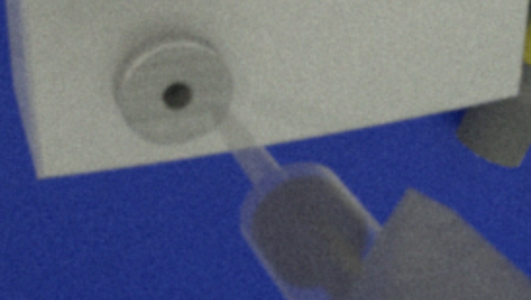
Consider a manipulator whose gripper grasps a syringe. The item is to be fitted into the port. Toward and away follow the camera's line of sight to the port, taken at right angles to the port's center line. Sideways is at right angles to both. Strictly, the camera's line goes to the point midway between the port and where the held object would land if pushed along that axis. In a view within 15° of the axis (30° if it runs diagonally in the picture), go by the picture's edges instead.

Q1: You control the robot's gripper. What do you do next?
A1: Tilt the syringe's tail end 3° left, pivoting on its leading end. Move the syringe 4 mm left and 3 mm to the near side. Then guide it straight in.
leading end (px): (222, 116)
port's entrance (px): (177, 96)
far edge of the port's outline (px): (184, 107)
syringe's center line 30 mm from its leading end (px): (310, 233)
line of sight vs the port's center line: 33°
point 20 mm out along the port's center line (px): (220, 172)
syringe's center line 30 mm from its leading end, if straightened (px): (302, 243)
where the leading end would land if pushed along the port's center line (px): (212, 99)
